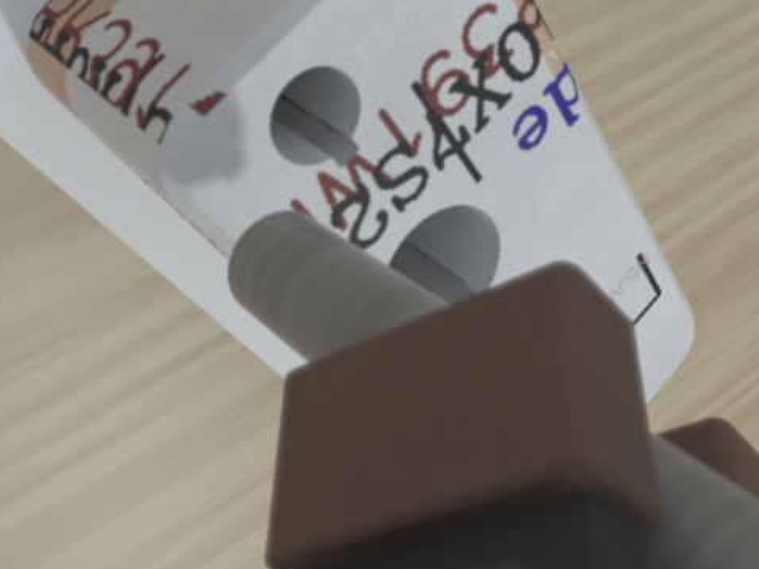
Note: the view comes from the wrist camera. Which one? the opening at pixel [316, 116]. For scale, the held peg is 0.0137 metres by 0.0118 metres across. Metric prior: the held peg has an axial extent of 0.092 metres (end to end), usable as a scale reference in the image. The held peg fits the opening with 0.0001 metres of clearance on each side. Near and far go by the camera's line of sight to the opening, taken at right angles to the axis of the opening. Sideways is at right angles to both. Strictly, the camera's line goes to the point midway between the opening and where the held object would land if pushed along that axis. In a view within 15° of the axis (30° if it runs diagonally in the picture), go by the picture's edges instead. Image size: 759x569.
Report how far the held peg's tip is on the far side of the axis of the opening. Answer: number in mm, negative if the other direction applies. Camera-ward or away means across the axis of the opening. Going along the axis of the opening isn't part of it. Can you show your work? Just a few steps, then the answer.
Tip at [276, 261], opening at [316, 116]
Gap along the axis ≈ 10.5 mm
Pushed straight in, it lands at [229, 221]
Its miss has a component of 6.3 px nearer to the camera
Scale that way ≈ 7.08 px/mm
Offset = 6.3 / 7.08 = 0.9 mm
So: -0.9

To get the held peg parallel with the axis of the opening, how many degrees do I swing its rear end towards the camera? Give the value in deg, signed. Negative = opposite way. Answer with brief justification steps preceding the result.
Tip at [276, 261]
50 mm back along its center line: [611, 505]
If it were straight, that would be at [616, 552]
The difference has a component of 28.3 px nearer to the camera
At about 6.45 px/mm, that's 28.3 / 6.45 = 4.4 mm
Its rear end leans asin(4.4 / 50) = 5° that way, so its tip points further from the camera
So: -5

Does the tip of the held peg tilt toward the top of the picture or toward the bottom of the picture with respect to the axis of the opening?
down

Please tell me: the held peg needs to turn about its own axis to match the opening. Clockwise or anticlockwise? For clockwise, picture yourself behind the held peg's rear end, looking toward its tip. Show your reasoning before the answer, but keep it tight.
Across its tip, its midline runs from [246, 300] to [305, 223]
Matched to the opening, that would run from [243, 297] to [308, 225]
So it's rolled about 6° anticlockwise
So: clockwise
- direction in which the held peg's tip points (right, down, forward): [-0.60, -0.31, 0.73]
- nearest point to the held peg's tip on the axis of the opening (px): [368, 149]
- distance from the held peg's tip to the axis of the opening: 15.4 mm
